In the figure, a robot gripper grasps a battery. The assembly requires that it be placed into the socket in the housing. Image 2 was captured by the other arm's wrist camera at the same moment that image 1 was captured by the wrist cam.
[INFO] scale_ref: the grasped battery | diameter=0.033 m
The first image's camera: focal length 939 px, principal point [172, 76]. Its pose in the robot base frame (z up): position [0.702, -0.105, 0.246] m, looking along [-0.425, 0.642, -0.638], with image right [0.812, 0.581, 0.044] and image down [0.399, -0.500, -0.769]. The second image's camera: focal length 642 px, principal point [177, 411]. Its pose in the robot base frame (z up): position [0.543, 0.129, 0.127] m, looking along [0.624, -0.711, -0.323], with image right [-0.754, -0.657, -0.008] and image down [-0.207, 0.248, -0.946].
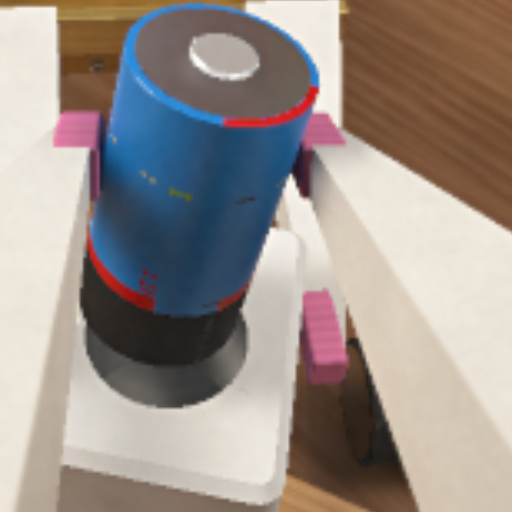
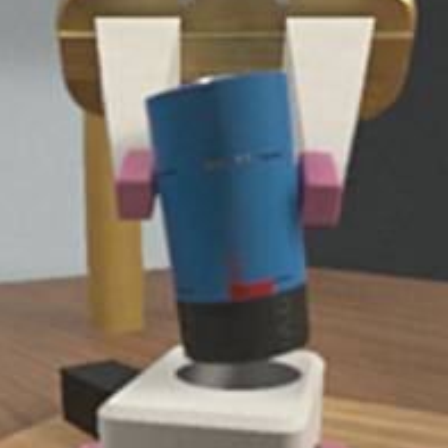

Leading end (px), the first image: [158, 298]
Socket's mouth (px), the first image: [166, 333]
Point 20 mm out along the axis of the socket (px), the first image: [171, 271]
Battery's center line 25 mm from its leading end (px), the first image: [181, 212]
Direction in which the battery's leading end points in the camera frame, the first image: [-0.18, 0.78, 0.60]
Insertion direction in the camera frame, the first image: [-0.05, 0.77, 0.64]
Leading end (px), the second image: [246, 345]
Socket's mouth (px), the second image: [237, 372]
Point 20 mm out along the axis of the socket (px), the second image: [238, 297]
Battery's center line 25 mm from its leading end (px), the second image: [234, 248]
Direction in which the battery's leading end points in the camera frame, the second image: [0.15, 0.93, 0.34]
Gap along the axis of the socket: 8.0 mm
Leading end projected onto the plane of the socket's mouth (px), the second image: [245, 375]
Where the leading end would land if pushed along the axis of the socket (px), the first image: [156, 322]
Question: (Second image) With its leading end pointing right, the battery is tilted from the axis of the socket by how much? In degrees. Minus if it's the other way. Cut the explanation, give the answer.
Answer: 8
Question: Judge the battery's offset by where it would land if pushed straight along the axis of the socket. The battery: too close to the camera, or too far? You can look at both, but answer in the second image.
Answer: Too close
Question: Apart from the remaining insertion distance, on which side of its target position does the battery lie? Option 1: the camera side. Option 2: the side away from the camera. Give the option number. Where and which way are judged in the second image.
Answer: 1
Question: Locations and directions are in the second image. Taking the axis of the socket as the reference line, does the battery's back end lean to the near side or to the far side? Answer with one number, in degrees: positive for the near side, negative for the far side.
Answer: 2
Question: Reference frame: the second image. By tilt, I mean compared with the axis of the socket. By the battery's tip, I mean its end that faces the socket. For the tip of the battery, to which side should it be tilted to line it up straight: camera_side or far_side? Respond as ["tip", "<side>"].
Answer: ["tip", "camera_side"]
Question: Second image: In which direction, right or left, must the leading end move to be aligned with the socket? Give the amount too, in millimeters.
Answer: 2.1 mm left
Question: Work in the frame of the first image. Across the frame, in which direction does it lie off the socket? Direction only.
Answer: left
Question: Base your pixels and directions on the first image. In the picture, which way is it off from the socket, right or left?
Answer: left
